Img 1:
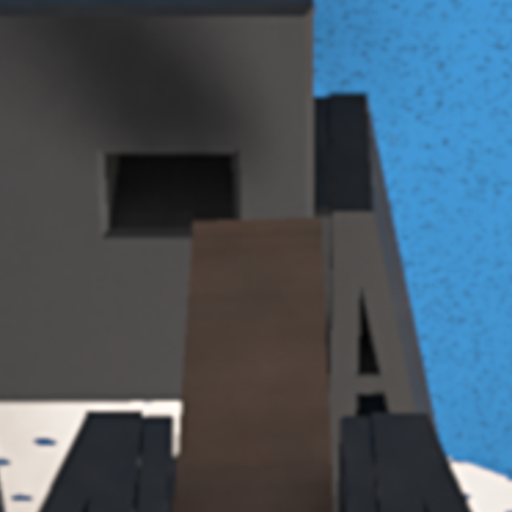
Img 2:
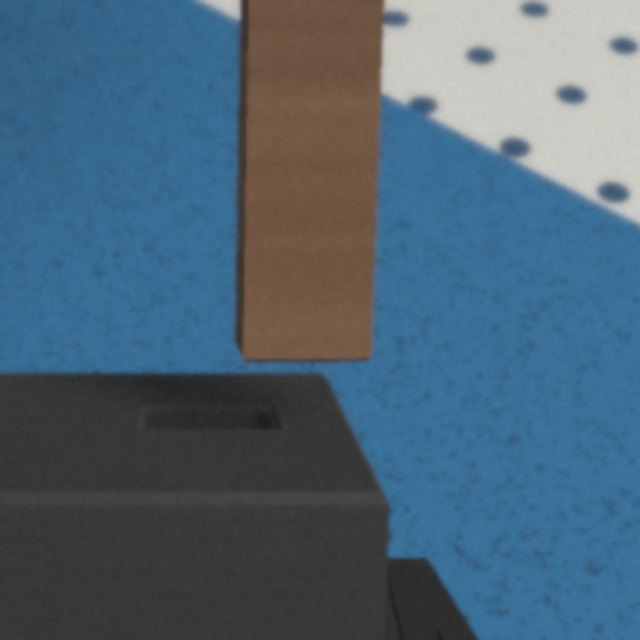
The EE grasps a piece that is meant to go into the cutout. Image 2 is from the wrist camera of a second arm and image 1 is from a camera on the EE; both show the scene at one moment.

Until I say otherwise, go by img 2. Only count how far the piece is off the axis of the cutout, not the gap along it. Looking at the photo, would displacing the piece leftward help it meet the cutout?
Yes
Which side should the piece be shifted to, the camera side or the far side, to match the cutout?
The far side, 1.6 mm.
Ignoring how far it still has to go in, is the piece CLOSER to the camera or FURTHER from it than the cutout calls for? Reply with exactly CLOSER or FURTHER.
CLOSER
